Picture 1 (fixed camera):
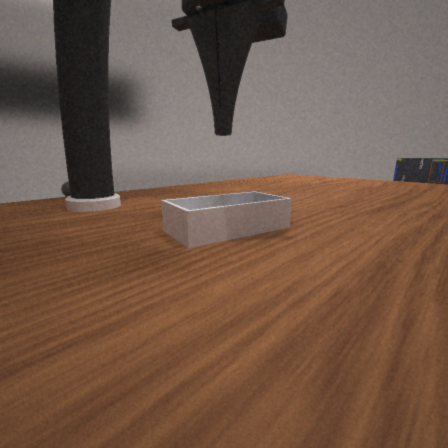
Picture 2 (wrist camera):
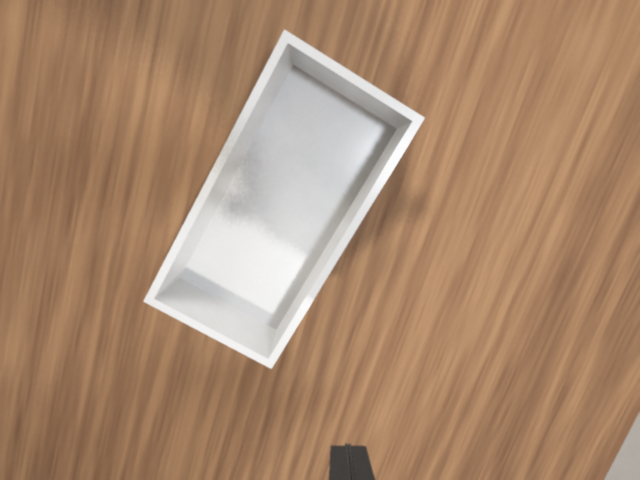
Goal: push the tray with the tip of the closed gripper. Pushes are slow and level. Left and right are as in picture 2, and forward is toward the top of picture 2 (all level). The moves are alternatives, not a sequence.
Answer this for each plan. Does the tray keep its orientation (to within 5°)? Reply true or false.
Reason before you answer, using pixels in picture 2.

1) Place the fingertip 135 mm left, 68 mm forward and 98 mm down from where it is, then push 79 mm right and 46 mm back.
Center of mass: (282, 208)
Path: (97, 217) to (241, 295)
Looking along the push, its line passes 57 mm right of the center of mass.
Pushing on the right turns it counterclockwise.
Answer: false

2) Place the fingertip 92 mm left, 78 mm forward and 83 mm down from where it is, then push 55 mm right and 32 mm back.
Center of mass: (282, 208)
Path: (160, 202) to (268, 263)
Looking along the push, its line passes 27 mm right of the center of mass.
Pushing on the right turns it counterclockwise.
Answer: false

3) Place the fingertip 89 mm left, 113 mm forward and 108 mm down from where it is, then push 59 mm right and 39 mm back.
Center of mass: (282, 208)
Path: (178, 137) to (283, 206)
The line of the push goes through the center of mass.
That leaves almost no lever to turn it.
Answer: true
